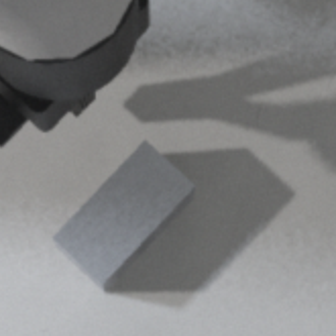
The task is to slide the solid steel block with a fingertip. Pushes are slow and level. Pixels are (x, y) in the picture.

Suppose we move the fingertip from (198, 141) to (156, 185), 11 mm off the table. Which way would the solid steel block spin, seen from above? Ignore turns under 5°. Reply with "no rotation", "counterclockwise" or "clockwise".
no rotation
